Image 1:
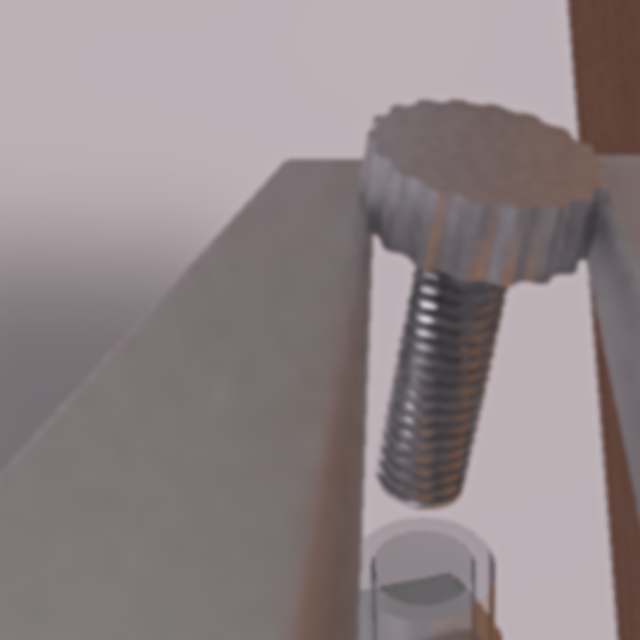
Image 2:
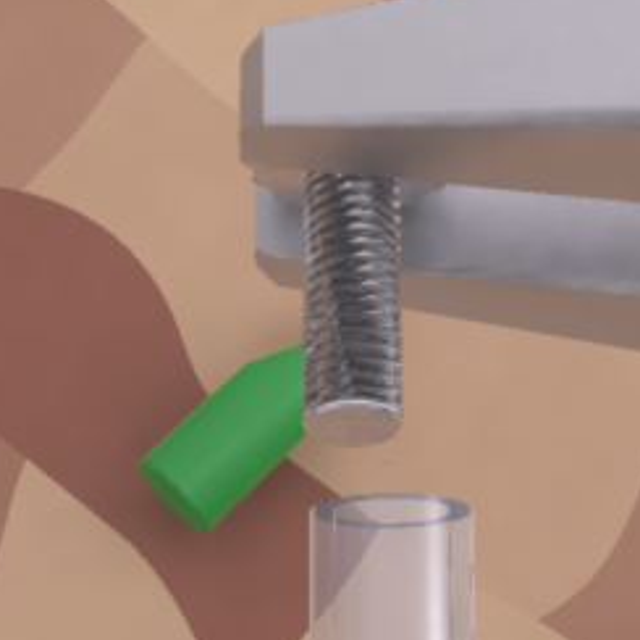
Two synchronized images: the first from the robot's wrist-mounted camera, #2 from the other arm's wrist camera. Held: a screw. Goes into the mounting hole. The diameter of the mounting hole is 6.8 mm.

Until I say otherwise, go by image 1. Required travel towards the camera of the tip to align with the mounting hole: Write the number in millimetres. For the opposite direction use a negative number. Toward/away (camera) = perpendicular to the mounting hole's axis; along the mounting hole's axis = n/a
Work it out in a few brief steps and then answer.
Image 1: tip at [419, 480], mounting hole at [423, 566]
Image 2: tip at [352, 427], mounting hole at [391, 511]
Let g be the gap along the axis, d the offset away from image 1's camera, and s the offset to the right in image 1
s ≈ -0.2 mm
In image 1 it looks 5.2 mm out along the axis: 0.75 g + 0.66 d = 5.2
In image 2 it looks -2.2 mm across the axis (right is positive): -1.0 d - 0.05 s = -2.2
Solving: g = 5.0 mm, d = 2.2 mm
Answer: 2.2
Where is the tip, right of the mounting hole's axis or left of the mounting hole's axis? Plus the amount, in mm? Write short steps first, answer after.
Tip at [419, 480], mounting hole at [423, 566]
Gap along the axis ≈ 4.9 mm
Pushed straight in, it lands at [420, 542]
Its miss has a component of 2.6 px left
Scale that way ≈ 15.27 px/mm
Offset = 2.6 / 15.27 = 0.2 mm
Answer: left, 0.2 mm
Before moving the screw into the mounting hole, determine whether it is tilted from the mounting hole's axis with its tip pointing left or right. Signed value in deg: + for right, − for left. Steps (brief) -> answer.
Tip at [419, 480]
20 mm back along its center line: [475, 209]
If it were straight, that would be at [414, 205]
The difference has a component of 60.3 px right
At about 16.63 px/mm, that's 60.3 / 16.63 = 3.6 mm
Its rear end leans asin(3.6 / 20) = 10° that way, so its tip points left
Answer: -10
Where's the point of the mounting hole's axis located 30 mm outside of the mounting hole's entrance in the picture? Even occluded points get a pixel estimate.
[416, 143]
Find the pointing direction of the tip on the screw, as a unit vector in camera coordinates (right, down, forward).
[-0.16, 0.93, 0.33]
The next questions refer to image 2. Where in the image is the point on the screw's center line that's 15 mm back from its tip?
[351, 207]
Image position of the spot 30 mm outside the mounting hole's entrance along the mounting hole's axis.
[387, 33]
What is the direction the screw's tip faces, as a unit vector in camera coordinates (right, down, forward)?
[0.00, 0.93, -0.37]
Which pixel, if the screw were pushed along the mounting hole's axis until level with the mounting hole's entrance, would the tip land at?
[353, 510]
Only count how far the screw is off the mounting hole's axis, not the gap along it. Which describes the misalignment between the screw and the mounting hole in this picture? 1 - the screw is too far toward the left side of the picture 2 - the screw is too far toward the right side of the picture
1
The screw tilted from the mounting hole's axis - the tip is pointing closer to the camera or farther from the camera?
closer
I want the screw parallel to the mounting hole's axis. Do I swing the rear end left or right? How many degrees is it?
0°
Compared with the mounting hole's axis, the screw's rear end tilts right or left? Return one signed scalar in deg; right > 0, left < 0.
0
